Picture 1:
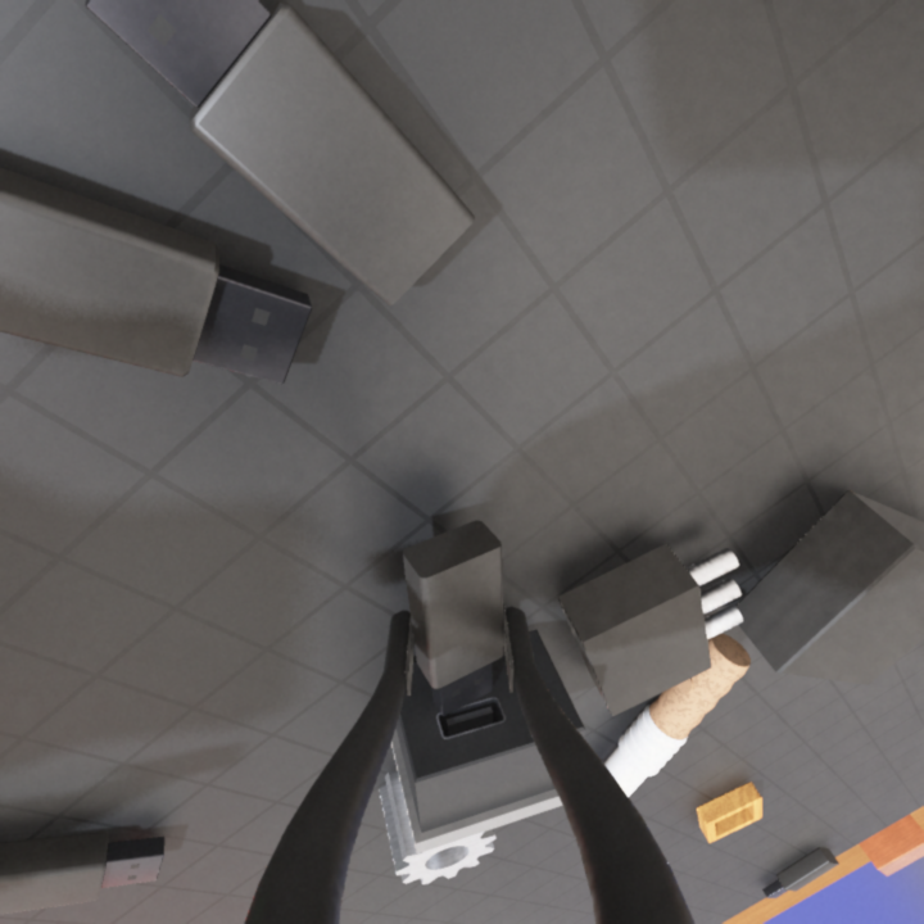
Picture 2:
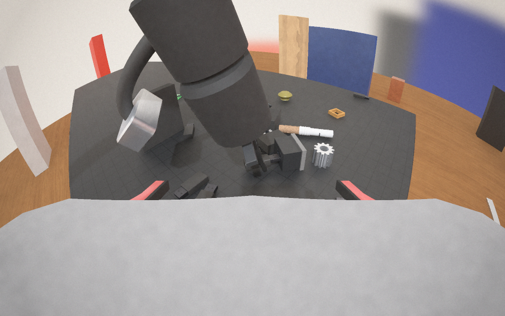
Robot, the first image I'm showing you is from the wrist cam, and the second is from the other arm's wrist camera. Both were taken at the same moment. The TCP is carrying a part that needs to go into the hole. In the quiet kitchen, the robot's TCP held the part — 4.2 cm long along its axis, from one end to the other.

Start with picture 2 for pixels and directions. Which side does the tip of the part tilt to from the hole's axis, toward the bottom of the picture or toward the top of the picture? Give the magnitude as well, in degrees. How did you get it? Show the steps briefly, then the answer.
Tip at (278, 157)
30 mm back along its center line: (254, 162)
If it were straight, that would be at (254, 161)
The difference has a component of 1.4 px toward the bottom of the picture
At about 0.86 px/mm, that's 1.4 / 0.86 = 1.6 mm
Its tail end leans asin(1.6 / 30) = 3° that way, so its tip points toward the top of the picture
Final answer: Up, 3 deg

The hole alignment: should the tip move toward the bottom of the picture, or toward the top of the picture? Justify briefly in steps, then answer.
Tip at (278, 157), hole at (279, 153)
Gap along the axis ≈ 0.3 mm
Pushed straight in, it lands at (279, 157)
Its miss has a component of 3.3 px toward the bottom of the picture
Scale that way ≈ 0.84 px/mm
Offset = 3.3 / 0.84 = 3.9 mm
Final answer: Up

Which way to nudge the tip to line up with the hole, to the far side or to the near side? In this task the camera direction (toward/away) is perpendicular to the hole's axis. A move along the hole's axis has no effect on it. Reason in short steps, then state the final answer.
Picture 2: tip at (278, 157), hole at (279, 153)
Picture 1: tip at (463, 695), hole at (470, 717)
Let g be the gap along the axis, d the offset away from picture 2's camera, and s the offset downward in picture 2
s ≈ 3.9 mm
In picture 2 it looks 1.1 mm out along the axis: 0.97 g + 0.26 d = 1.1
In picture 1 it looks 4.3 mm out along the axis: 0.5 g + 0.72 d + 0.48 s = 4.3
Solving: g = 0.3 mm, d = 3.2 mm
Final answer: Near side

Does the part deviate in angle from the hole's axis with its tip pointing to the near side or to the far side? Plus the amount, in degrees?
Near side, 1 deg

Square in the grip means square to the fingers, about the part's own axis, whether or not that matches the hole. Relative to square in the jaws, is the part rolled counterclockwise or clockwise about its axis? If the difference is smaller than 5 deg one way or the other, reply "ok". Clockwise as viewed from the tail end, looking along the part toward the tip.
Counterclockwise

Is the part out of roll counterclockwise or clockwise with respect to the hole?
Counterclockwise
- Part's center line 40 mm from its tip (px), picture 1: (452, 555)
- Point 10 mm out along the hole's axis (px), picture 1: (470, 689)
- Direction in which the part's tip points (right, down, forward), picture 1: [0.05, 0.82, 0.58]
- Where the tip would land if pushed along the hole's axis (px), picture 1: (463, 696)
